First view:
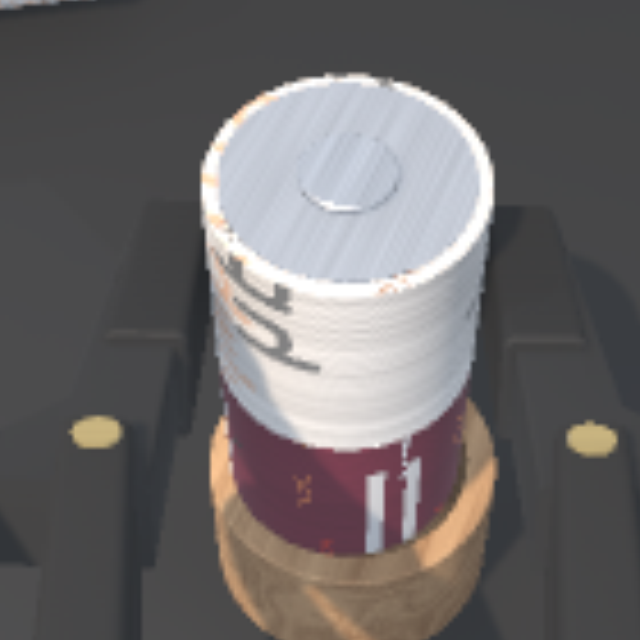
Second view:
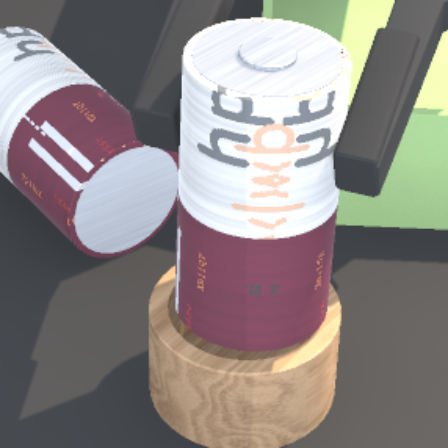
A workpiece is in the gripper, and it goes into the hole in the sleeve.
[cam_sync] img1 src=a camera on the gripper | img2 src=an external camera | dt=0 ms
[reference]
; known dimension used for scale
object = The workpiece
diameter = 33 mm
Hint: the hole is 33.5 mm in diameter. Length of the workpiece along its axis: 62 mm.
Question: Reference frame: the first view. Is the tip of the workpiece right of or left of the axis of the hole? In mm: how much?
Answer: 1.2 mm left
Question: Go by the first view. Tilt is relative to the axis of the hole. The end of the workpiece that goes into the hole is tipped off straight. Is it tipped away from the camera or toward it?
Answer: away
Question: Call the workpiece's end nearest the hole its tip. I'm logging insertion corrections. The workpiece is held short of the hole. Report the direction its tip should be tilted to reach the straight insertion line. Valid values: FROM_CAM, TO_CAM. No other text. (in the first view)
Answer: TO_CAM
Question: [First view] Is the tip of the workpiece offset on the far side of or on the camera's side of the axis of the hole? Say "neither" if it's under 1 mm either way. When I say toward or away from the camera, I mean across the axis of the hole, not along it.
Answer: neither
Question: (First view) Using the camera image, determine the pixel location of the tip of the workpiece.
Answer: (344, 455)
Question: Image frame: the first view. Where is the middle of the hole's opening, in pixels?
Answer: (352, 458)
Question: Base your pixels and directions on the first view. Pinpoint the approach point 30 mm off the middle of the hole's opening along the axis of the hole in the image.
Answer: (355, 328)
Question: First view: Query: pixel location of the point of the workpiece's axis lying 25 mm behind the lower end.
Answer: (345, 358)
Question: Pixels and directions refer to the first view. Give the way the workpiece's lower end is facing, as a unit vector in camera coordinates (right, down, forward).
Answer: [-0.07, 0.61, 0.79]
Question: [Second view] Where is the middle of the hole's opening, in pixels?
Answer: (245, 306)
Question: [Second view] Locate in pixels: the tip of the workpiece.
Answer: (251, 303)
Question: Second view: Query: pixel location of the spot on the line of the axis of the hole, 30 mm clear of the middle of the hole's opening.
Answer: (249, 197)
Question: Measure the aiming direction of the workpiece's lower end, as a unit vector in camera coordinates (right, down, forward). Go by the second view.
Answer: [-0.06, 0.83, 0.56]
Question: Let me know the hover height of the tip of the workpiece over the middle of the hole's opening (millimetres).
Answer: 1.1
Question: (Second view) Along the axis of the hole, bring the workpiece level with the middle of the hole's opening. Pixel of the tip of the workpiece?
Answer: (250, 307)
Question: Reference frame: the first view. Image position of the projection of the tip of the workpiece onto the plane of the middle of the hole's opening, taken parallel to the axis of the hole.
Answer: (344, 459)
